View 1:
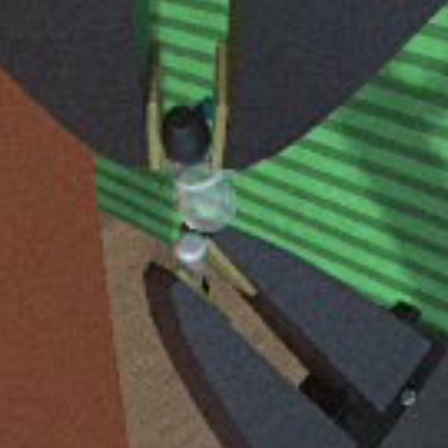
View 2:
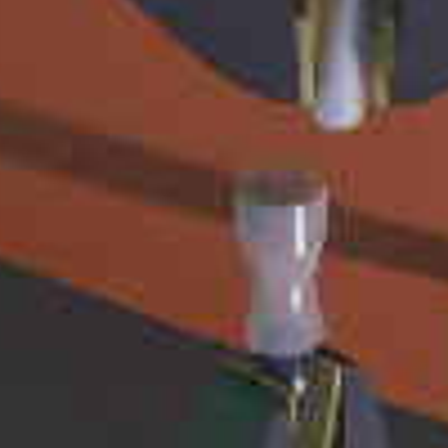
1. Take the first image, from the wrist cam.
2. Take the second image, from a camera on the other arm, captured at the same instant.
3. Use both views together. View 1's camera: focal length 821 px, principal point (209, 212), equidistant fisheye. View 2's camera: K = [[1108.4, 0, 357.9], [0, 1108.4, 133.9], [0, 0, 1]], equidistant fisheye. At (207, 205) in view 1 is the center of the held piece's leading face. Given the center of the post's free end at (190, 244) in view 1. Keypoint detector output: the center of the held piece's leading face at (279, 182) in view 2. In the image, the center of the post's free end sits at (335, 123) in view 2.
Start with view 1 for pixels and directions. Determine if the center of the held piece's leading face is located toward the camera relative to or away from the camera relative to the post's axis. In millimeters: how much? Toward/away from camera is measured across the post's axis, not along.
Away, 7 mm

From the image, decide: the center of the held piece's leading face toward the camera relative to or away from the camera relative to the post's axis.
Away
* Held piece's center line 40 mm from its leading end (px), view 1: (186, 137)
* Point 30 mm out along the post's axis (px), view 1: (192, 201)
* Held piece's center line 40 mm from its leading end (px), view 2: (286, 369)
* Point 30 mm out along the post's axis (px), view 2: (317, 287)
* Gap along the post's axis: 12 mm
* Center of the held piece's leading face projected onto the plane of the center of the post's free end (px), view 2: (286, 117)
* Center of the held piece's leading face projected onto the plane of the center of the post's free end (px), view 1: (206, 221)
